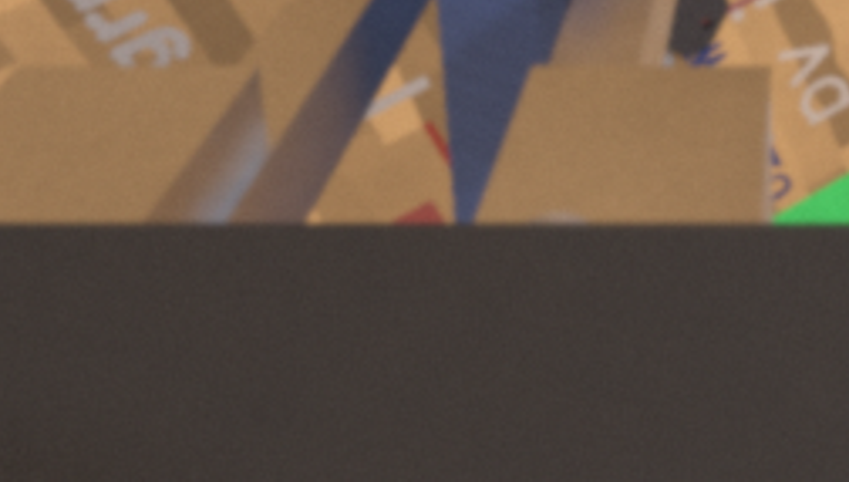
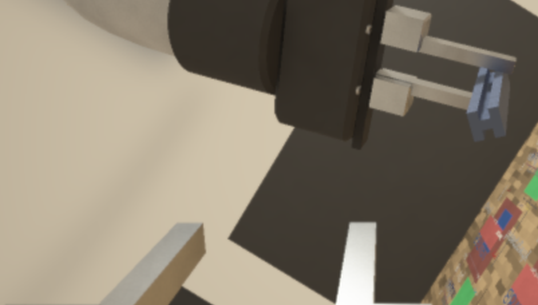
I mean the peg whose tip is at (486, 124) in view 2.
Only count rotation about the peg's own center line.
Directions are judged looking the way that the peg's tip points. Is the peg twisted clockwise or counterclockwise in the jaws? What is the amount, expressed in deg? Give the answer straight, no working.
29° clockwise
